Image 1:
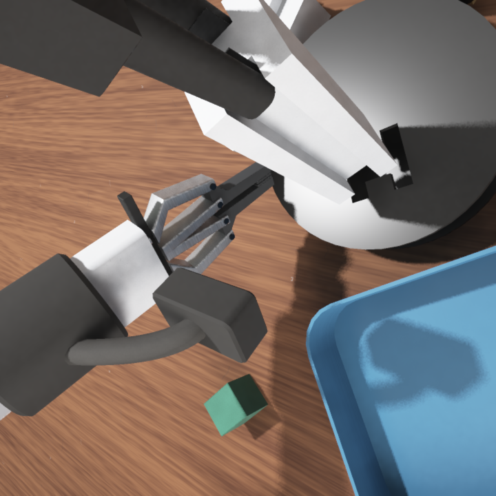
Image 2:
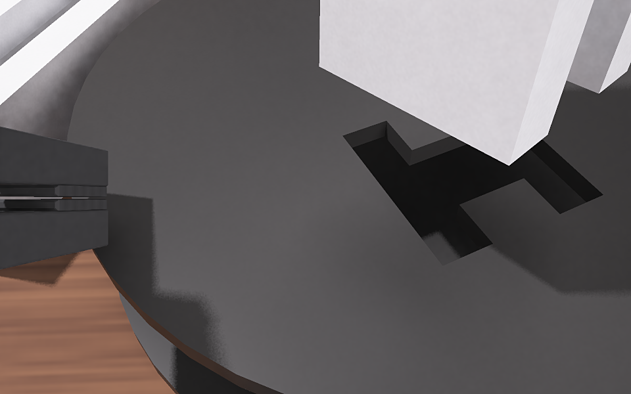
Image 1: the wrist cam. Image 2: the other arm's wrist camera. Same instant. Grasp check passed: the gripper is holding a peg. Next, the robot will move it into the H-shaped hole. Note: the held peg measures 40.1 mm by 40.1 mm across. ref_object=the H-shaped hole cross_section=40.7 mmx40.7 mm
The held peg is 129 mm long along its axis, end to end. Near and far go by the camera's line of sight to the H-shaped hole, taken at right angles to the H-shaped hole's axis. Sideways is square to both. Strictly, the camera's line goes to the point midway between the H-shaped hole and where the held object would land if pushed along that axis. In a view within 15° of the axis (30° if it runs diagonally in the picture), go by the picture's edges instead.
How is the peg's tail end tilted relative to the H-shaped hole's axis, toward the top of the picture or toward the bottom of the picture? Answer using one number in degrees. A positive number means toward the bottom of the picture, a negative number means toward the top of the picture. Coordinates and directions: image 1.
-6
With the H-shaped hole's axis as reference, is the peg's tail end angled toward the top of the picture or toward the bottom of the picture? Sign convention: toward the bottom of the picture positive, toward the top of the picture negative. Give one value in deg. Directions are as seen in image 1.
-6
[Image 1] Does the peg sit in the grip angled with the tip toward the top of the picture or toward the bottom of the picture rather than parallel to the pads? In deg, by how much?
Down, 4°
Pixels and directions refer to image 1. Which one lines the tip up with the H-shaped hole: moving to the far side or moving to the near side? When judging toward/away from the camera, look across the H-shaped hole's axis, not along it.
Near side
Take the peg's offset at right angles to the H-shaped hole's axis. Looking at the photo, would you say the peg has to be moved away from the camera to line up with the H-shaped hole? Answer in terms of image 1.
No
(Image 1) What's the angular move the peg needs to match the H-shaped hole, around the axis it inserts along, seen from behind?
18 degrees clockwise
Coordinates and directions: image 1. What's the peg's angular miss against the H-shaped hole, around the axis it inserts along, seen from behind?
18 degrees counterclockwise
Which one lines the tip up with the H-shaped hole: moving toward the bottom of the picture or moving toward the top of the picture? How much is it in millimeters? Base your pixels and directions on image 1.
Up, 3.0 mm
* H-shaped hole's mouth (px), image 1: (374, 164)
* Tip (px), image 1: (351, 159)
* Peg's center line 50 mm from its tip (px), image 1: (317, 131)
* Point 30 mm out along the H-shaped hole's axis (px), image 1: (356, 156)
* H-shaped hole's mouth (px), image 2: (466, 163)
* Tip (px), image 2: (472, 68)
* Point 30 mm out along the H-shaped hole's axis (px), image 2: (498, 48)
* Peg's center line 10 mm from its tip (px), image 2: (484, 17)
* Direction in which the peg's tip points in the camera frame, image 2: [-0.01, 0.74, 0.67]
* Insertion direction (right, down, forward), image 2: [0.00, 0.66, 0.75]
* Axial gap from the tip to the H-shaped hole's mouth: 26.8 mm
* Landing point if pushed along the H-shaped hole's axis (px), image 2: (448, 169)
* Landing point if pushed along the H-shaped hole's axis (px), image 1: (367, 166)
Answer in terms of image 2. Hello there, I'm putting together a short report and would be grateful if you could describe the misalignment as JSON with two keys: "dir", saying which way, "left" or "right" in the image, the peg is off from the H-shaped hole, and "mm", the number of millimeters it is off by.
{"dir": "left", "mm": 3.5}
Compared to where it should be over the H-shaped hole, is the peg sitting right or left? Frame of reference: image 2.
left
